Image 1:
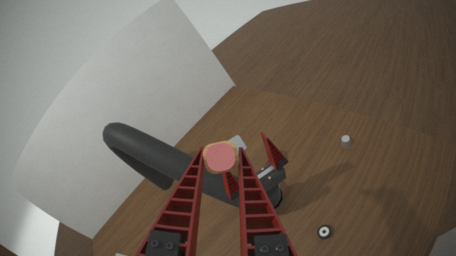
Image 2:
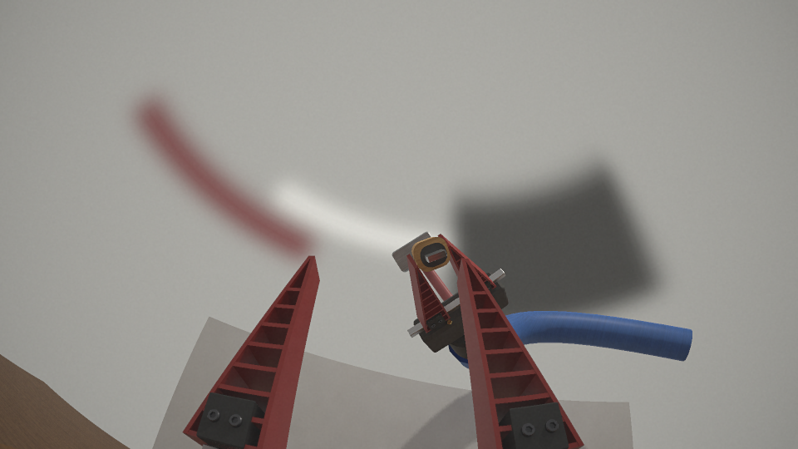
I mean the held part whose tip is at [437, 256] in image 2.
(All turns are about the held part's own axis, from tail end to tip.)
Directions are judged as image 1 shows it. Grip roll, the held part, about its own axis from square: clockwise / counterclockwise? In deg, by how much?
12 deg counterclockwise
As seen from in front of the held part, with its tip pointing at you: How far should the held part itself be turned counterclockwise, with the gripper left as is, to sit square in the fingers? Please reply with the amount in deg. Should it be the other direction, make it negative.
+12
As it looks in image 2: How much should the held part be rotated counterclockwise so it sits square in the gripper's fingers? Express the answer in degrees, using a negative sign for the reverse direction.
+12
